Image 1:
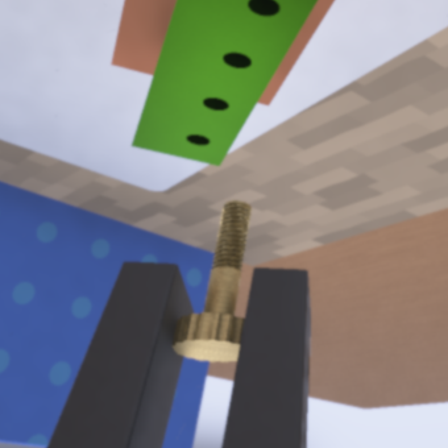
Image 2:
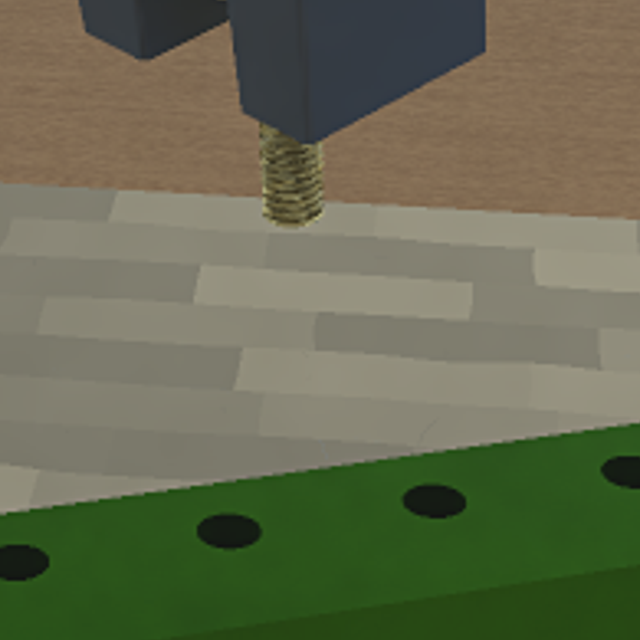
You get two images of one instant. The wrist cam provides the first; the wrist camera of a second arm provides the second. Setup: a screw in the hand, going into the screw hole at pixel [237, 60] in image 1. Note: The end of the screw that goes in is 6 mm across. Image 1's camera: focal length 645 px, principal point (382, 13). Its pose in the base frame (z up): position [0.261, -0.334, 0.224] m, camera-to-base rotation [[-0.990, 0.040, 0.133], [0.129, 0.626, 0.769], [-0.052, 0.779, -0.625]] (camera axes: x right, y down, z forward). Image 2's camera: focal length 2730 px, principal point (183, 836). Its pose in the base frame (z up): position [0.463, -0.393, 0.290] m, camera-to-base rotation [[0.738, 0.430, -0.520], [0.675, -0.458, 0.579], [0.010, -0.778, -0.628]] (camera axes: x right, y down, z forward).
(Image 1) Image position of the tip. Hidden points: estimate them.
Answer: (237, 206)
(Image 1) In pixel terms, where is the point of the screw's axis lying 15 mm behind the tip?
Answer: (224, 279)
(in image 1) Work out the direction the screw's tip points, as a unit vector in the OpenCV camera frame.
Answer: [0.02, -0.74, 0.67]
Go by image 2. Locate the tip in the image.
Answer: (293, 214)
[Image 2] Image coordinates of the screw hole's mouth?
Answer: (229, 531)
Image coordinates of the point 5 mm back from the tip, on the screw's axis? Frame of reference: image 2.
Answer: (291, 165)
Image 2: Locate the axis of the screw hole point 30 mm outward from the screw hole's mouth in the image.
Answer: (235, 254)
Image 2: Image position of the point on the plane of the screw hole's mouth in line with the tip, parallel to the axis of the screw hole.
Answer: (283, 479)
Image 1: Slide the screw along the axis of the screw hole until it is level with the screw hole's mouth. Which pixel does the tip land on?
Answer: (261, 86)
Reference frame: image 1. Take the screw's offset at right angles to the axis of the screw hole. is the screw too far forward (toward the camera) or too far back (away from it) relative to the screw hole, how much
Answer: too far back, 9 mm
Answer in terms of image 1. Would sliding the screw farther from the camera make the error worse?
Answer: Yes
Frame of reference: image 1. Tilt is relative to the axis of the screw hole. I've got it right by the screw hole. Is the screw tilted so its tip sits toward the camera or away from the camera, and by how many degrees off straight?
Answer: Tip away from the camera, 4°
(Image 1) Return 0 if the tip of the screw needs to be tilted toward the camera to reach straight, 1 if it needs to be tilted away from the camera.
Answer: 0
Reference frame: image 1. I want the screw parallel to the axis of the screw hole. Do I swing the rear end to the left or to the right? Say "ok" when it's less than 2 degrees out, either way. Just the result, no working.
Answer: ok
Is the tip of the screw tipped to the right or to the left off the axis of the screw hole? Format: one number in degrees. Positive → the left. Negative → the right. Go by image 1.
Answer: 1
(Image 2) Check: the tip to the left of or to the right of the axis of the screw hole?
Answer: Right
